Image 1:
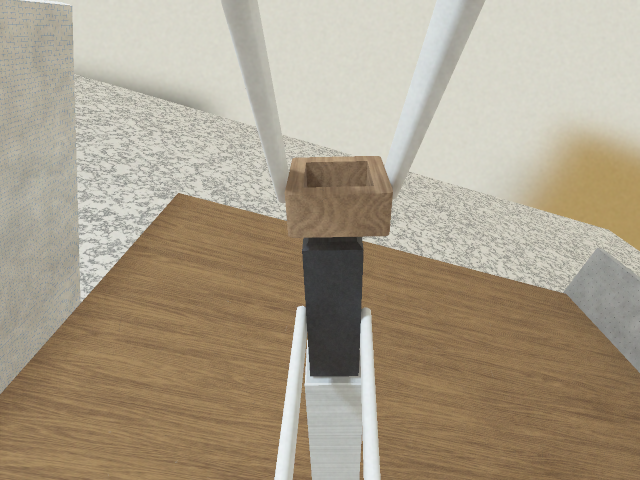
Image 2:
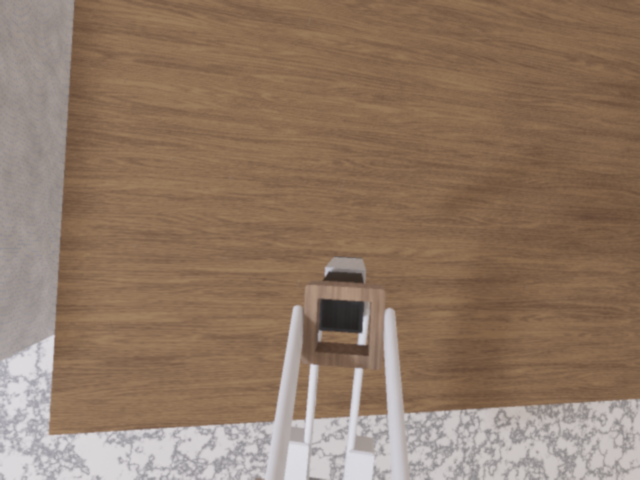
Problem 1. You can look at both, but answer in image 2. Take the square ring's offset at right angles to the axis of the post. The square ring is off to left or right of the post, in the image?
Right
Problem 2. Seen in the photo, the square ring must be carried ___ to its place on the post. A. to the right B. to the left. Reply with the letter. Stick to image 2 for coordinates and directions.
B
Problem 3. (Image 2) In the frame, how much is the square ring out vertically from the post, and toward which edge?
1.9 mm, toward the bottom edge
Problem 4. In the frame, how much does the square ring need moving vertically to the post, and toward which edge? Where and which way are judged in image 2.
1.9 mm, toward the top edge
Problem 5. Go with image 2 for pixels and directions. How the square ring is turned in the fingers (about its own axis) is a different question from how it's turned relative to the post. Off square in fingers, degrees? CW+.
+2°
